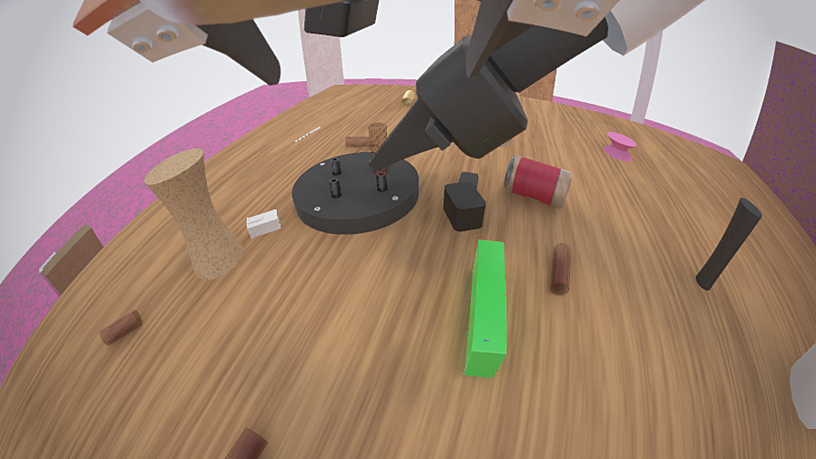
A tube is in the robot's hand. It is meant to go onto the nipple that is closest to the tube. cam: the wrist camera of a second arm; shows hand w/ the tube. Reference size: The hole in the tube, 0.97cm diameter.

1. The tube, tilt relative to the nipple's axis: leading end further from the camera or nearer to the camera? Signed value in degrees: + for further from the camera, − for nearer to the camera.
0
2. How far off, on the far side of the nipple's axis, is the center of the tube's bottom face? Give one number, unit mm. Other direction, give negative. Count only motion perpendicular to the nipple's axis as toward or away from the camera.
-10.3
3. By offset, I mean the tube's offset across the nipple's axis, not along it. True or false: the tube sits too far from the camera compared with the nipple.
False
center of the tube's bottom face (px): x=381, y=172
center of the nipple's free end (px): x=381, y=174
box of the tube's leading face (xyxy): [372, 168, 389, 176]
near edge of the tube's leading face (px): x=381, y=176
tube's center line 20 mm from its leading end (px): x=379, y=149
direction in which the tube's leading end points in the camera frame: [0.02, 0.77, 0.64]
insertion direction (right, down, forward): [0.03, 0.77, 0.64]
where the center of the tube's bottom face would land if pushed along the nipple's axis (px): x=381, y=180
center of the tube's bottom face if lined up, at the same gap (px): x=380, y=166
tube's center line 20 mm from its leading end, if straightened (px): x=379, y=149
